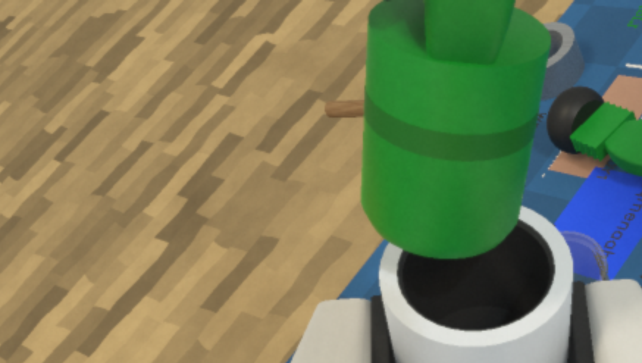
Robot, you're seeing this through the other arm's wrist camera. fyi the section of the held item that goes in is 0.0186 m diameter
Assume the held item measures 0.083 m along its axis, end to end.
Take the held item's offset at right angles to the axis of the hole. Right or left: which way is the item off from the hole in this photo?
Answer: It's off to the left.
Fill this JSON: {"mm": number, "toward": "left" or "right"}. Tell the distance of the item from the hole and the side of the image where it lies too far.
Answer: {"mm": 4, "toward": "left"}
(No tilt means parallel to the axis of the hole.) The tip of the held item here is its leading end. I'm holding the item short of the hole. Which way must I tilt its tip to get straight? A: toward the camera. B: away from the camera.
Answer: B
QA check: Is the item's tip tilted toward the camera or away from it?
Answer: The tip is tilted 12° toward the camera.
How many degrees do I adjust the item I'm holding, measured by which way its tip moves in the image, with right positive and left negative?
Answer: 11°
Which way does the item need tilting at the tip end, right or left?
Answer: Right
